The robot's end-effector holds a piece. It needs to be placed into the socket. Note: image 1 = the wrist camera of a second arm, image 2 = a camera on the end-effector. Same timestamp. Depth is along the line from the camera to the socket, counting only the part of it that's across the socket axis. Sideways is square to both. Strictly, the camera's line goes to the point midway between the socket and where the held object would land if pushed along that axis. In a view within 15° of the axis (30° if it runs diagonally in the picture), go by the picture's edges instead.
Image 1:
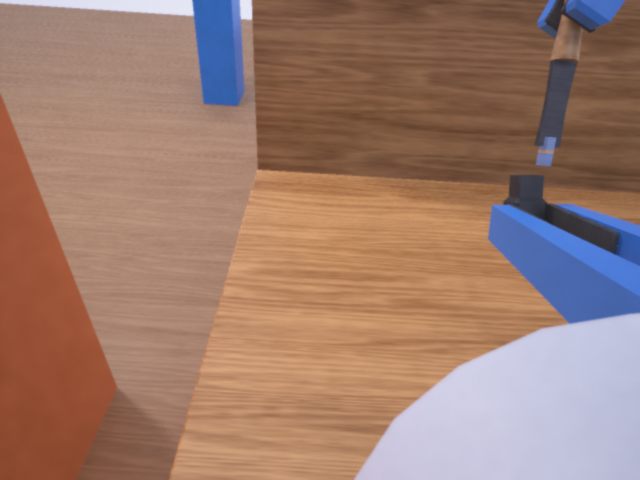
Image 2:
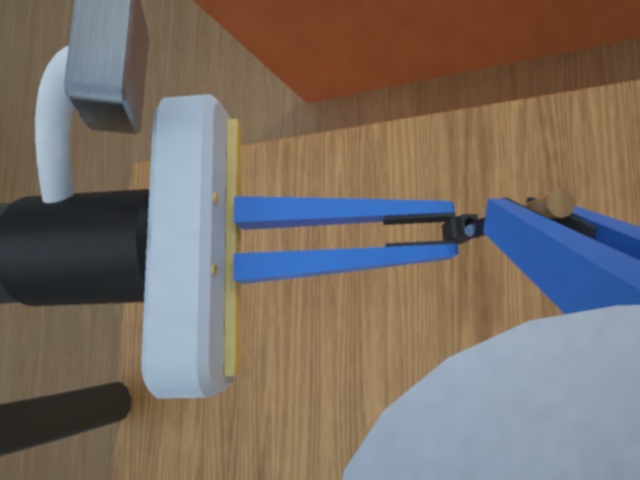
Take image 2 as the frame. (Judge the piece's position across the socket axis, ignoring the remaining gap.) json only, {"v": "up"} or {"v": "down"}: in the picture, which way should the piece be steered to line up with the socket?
{"v": "up"}

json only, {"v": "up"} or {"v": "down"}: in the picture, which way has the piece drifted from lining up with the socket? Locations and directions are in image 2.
{"v": "down"}

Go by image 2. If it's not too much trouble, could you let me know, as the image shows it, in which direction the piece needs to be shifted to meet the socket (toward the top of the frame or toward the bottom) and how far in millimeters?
Toward the top of the frame, 3 mm

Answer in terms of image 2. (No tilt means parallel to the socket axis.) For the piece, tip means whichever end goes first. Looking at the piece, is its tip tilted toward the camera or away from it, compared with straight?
away

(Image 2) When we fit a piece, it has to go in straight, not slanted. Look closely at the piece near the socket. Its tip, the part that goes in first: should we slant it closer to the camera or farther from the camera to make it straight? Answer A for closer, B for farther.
A

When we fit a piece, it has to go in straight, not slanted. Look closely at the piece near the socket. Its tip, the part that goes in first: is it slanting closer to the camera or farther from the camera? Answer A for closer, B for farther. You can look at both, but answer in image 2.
B

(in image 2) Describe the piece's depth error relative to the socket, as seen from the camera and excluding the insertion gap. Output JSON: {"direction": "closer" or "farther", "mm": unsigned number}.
{"direction": "closer", "mm": 4}

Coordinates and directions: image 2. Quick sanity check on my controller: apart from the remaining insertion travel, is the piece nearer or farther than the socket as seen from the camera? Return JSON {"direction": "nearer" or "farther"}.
{"direction": "nearer"}

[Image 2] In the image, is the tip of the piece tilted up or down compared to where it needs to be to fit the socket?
up
